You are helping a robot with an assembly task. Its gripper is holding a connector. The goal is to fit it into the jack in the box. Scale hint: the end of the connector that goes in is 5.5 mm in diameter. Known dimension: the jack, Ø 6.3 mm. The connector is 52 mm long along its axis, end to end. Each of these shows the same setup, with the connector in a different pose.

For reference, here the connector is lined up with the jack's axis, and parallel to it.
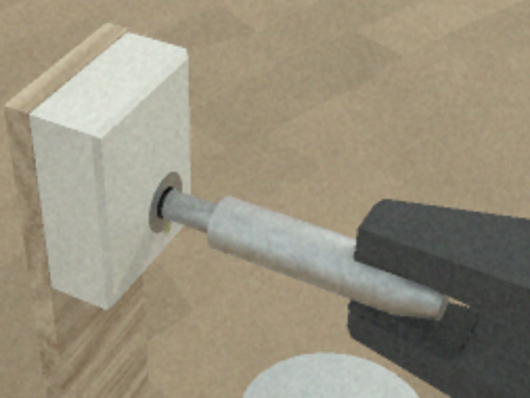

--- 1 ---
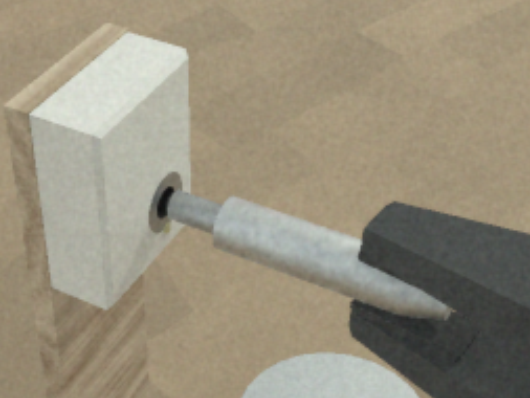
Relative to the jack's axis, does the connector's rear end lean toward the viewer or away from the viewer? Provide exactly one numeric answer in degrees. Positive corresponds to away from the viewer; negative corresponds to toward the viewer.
0.6
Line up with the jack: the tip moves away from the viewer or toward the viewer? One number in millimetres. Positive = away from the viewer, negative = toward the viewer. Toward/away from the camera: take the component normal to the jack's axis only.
-0.1
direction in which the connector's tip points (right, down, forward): [-0.86, -0.30, 0.41]

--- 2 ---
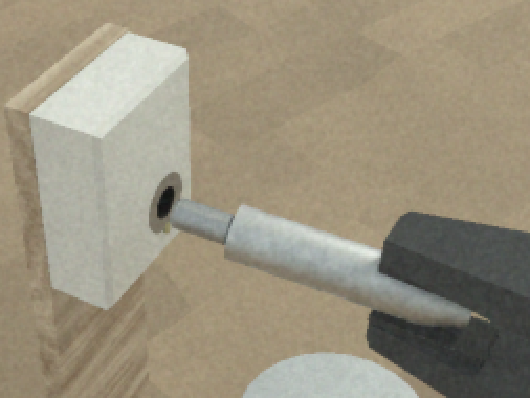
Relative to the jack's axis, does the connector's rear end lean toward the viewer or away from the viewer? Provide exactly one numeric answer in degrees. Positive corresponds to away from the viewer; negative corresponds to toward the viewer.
11.4
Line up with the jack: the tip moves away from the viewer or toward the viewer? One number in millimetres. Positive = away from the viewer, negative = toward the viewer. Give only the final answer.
6.2
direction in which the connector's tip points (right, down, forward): [-0.92, -0.31, 0.23]

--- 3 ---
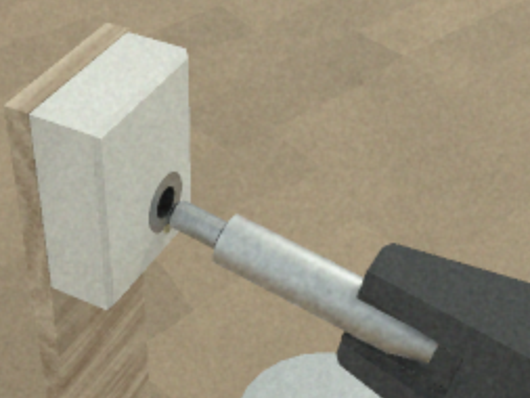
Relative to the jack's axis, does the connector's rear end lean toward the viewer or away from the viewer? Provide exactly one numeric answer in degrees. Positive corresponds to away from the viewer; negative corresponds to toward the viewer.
6.8
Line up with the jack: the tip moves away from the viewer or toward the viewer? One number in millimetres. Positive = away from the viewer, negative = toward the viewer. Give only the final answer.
-3.6
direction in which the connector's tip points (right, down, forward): [-0.85, -0.43, 0.31]

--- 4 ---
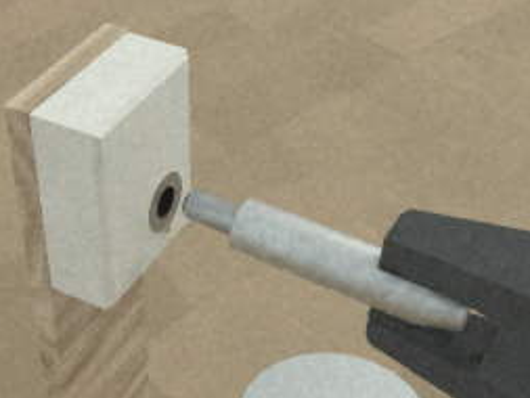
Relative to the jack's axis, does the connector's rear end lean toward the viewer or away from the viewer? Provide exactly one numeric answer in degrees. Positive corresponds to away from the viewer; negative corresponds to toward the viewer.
2.2
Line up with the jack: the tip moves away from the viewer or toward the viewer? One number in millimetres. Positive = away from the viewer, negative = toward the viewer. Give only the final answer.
-1.2
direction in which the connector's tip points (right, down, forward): [-0.86, -0.34, 0.38]

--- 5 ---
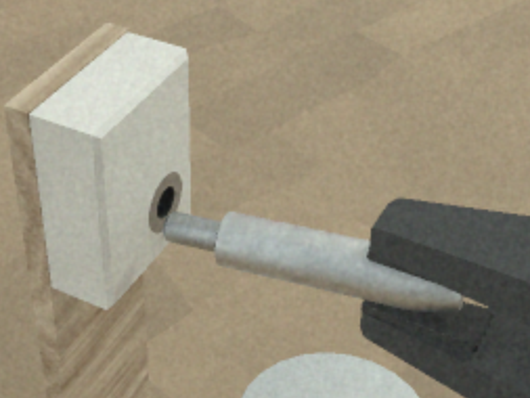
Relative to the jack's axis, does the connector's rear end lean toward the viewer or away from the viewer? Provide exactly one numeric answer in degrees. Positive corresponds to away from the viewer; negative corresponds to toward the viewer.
3.1
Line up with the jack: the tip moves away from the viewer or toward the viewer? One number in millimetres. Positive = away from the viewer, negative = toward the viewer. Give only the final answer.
1.8
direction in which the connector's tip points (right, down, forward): [-0.91, -0.19, 0.36]

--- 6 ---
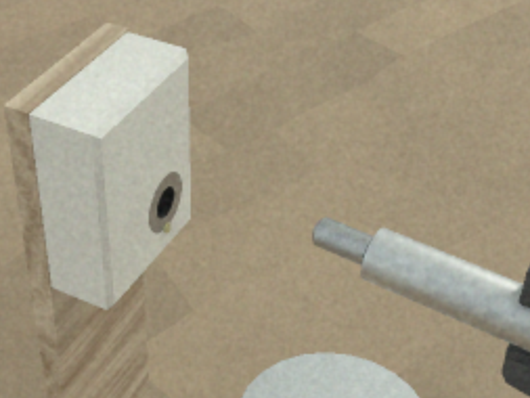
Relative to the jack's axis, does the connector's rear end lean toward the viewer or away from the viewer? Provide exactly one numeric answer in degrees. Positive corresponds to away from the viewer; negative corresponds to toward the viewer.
-0.9
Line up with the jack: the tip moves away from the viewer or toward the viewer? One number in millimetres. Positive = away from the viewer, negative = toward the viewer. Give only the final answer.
-9.6
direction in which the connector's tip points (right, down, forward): [-0.83, -0.36, 0.43]

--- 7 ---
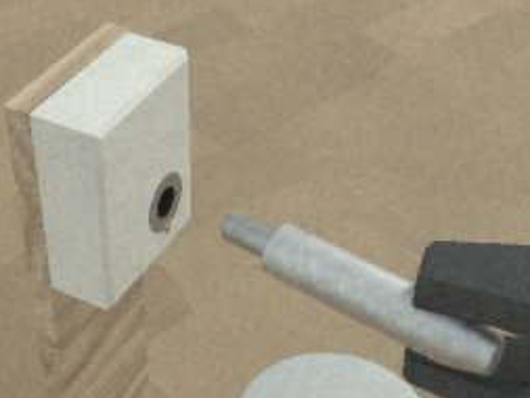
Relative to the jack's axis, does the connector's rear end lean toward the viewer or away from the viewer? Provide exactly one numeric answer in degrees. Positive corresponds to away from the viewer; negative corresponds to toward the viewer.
-5.9
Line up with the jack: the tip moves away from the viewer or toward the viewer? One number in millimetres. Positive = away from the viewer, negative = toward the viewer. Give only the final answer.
-3.6
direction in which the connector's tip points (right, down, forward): [-0.77, -0.39, 0.51]
